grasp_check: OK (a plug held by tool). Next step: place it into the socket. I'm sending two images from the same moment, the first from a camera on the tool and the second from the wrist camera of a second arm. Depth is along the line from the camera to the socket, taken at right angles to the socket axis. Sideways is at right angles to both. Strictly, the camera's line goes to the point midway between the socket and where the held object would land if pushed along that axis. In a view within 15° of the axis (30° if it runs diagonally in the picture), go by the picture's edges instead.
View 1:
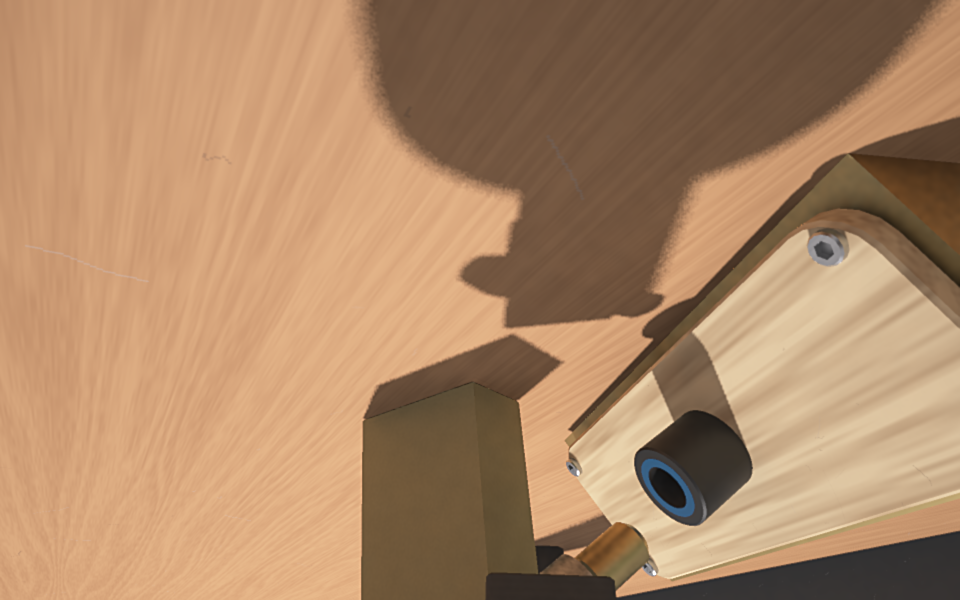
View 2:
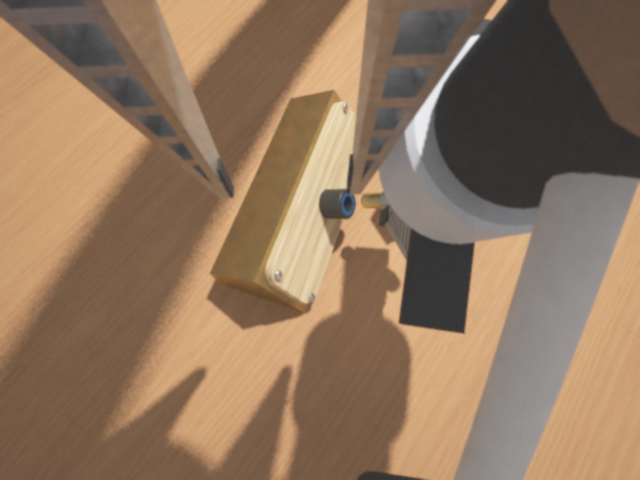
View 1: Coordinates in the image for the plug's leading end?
(635, 538)

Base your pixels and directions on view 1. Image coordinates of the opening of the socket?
(667, 487)

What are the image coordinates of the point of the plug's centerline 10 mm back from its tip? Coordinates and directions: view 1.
(599, 570)

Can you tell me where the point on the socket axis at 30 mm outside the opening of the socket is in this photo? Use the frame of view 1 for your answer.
(557, 580)

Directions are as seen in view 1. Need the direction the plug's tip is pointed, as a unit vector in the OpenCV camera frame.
[0.78, -0.44, 0.44]

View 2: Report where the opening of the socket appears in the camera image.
(348, 204)

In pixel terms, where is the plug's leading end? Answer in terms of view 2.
(363, 200)

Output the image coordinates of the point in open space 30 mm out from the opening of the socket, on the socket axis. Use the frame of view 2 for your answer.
(394, 204)

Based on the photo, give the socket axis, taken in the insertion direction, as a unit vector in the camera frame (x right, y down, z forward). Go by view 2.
[-0.79, -0.06, 0.61]

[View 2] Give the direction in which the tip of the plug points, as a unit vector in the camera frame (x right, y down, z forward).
[-0.78, -0.06, 0.62]

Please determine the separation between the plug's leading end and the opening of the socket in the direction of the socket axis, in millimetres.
12.1

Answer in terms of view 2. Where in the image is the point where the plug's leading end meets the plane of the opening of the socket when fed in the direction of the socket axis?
(345, 200)

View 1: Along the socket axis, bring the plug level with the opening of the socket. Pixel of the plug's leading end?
(677, 502)
